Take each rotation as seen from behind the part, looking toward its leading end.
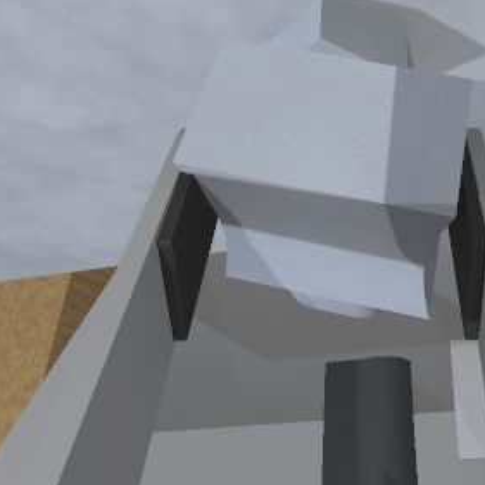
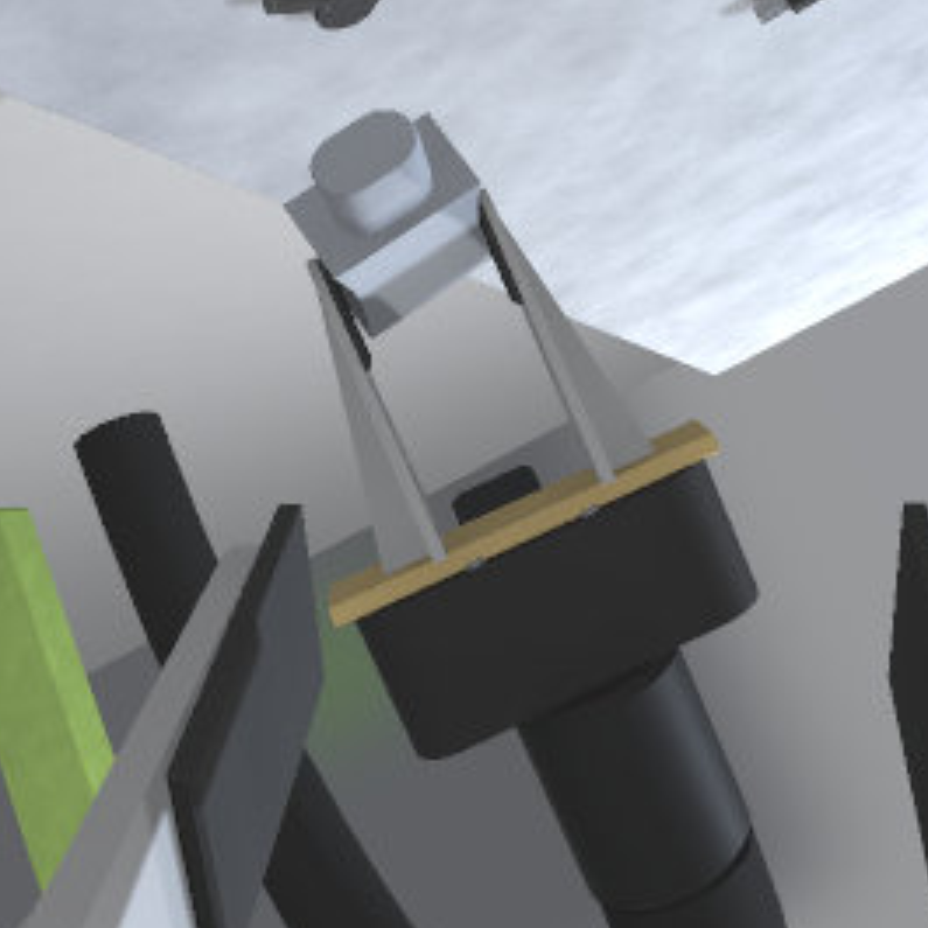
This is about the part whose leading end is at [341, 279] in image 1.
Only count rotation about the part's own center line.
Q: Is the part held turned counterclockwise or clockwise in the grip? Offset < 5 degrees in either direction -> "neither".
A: clockwise
